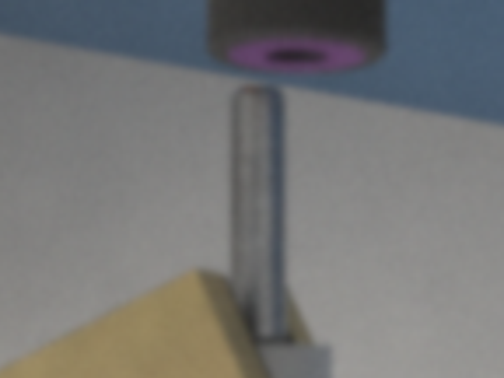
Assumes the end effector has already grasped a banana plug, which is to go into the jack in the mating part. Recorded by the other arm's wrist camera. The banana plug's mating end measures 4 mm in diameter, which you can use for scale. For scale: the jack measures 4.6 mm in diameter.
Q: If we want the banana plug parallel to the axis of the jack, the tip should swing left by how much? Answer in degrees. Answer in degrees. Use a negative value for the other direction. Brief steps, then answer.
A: Tip at [258, 88]
10 mm back along its center line: [258, 227]
If it were straight, that would be at [256, 227]
The difference has a component of 1.7 px right
At about 13.9 px/mm, that's 1.7 / 13.9 = 0.1 mm
Its tail end leans asin(0.1 / 10) = 1° that way, so its tip points left
Answer: -1
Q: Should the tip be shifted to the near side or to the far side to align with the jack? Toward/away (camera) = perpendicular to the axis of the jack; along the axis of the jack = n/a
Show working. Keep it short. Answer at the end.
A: Tip at [258, 88], jack at [296, 55]
Gap along the axis ≈ 0.8 mm
Pushed straight in, it lands at [258, 77]
Its miss has a component of 22.3 px to the far side
Scale that way ≈ 3.02 px/mm
Offset = 22.3 / 3.02 = 7.4 mm
Answer: Near side
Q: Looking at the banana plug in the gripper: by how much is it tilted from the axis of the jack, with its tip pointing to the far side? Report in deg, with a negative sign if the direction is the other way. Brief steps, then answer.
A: Tip at [258, 88]
10 mm back along its center line: [258, 227]
If it were straight, that would be at [256, 227]
The difference has a component of 0.7 px to the far side
At about 1.71 px/mm, that's 0.7 / 1.71 = 0.4 mm
Its tail end leans asin(0.4 / 10) = 2° that way, so its tip points to the near side
Answer: -2
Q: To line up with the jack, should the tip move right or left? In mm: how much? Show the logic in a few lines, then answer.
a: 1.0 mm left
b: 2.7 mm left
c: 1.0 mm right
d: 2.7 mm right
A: Tip at [258, 88], jack at [296, 55]
Gap along the axis ≈ 0.8 mm
Pushed straight in, it lands at [258, 77]
Its miss has a component of 37.6 px left
Scale that way ≈ 13.86 px/mm
Offset = 37.6 / 13.86 = 2.7 mm
Answer: d
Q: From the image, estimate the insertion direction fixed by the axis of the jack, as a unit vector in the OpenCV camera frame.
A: [0.02, -0.93, 0.37]
